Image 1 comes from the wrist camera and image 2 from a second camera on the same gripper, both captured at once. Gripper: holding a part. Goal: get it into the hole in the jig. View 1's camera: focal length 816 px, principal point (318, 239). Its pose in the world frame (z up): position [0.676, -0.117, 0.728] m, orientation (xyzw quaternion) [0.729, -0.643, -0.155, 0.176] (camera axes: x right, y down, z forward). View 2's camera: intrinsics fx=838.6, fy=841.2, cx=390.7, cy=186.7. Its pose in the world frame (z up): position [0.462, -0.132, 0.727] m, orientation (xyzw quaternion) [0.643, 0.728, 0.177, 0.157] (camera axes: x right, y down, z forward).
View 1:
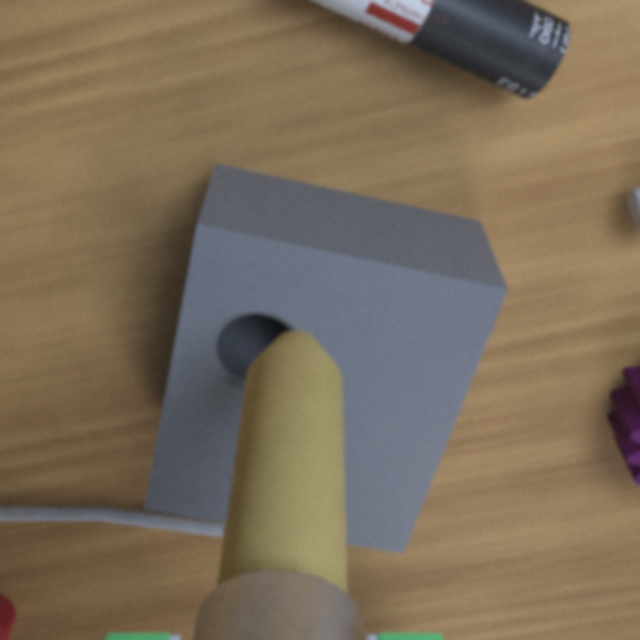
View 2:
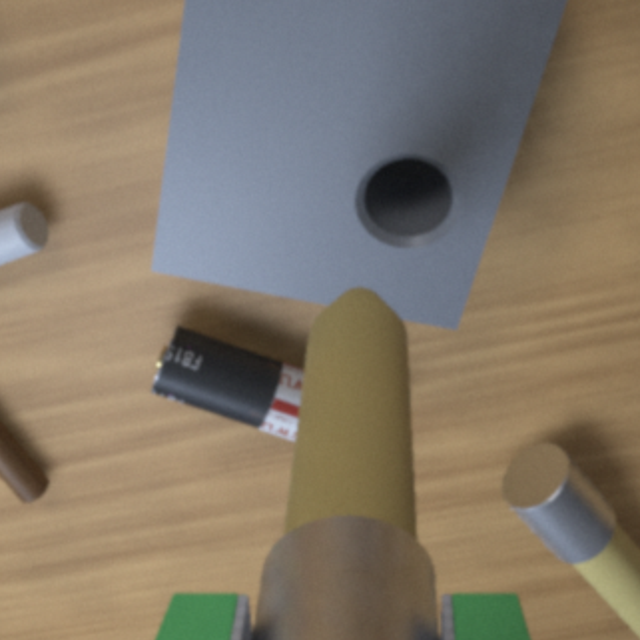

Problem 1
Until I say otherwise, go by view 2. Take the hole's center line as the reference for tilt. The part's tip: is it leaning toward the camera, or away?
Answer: away
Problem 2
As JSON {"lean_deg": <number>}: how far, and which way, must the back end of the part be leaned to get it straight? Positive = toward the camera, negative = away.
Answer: {"lean_deg": -2}
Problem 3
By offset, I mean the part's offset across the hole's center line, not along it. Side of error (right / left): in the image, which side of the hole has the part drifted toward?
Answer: Left
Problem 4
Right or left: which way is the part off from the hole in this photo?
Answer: It's off to the left.
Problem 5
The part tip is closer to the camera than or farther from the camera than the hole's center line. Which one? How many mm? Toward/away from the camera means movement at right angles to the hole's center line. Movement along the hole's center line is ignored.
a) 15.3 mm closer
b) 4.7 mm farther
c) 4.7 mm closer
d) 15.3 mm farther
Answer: d
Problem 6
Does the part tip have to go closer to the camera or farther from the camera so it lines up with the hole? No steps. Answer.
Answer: Closer
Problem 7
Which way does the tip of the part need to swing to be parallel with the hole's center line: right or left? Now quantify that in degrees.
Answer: 1° right
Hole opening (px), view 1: (256, 353)
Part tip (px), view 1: (296, 348)
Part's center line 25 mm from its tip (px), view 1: (291, 424)
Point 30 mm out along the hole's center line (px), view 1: (246, 431)
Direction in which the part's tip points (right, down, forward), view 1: [0.01, -0.48, 0.88]
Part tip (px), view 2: (359, 306)
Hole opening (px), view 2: (408, 202)
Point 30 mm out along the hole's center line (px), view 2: (411, 273)
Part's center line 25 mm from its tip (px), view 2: (356, 379)
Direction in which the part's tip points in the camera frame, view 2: [-0.01, -0.44, 0.90]
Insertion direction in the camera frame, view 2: [0.00, -0.46, 0.89]
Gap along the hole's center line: 19.9 mm
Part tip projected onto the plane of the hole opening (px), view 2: (362, 258)
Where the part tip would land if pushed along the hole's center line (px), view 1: (298, 302)
